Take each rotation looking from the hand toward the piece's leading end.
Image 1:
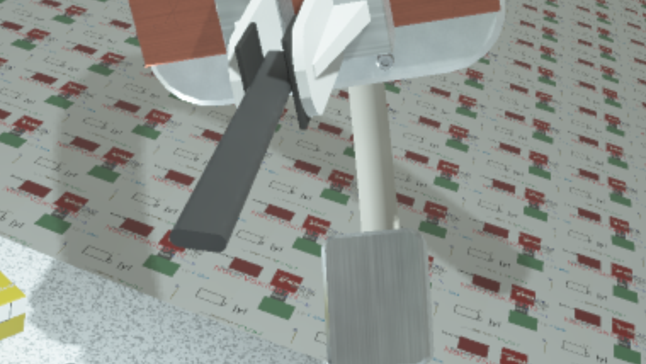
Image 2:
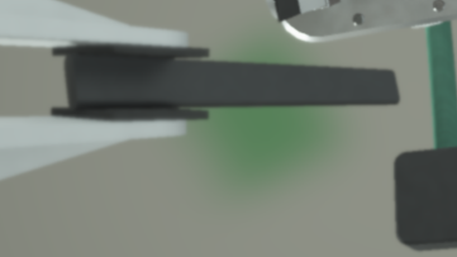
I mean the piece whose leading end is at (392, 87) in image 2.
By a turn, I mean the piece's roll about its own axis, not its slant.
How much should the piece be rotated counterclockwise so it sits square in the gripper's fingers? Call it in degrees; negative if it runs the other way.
-15
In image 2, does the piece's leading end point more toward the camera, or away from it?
away
